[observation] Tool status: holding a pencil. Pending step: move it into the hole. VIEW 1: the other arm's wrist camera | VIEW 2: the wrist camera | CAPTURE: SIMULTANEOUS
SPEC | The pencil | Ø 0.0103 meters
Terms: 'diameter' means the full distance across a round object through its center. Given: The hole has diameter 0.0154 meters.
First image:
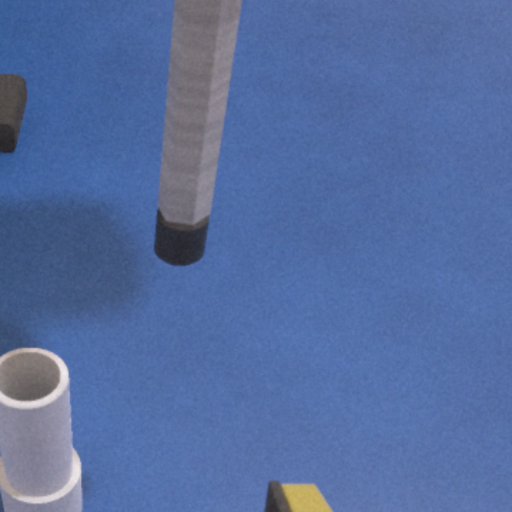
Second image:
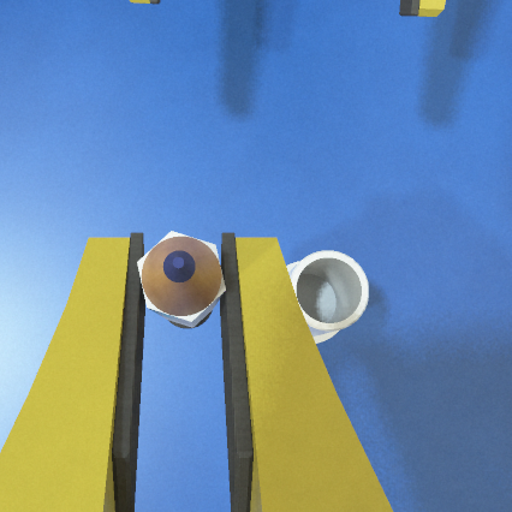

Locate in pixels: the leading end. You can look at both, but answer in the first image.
(178, 253)

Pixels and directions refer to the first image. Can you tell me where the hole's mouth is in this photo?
(27, 376)

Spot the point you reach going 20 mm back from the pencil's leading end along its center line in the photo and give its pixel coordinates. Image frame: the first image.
(189, 162)

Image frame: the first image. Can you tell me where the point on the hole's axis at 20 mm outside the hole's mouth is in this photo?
(20, 311)

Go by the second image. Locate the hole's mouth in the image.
(329, 290)

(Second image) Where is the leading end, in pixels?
(187, 303)

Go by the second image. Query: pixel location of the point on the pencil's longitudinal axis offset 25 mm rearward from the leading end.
(186, 297)

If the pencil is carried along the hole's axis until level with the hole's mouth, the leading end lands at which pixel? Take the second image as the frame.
(186, 312)

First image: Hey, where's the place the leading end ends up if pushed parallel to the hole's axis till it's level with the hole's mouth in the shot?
(167, 354)

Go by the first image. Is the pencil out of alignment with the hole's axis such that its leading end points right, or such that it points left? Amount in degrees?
1 degree left

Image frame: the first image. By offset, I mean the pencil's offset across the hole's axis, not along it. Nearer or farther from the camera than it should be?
farther

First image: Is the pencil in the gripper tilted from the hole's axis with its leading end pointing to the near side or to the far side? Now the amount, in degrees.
2 degrees to the near side

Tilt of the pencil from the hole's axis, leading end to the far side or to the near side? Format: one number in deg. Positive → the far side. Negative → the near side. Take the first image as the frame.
-2
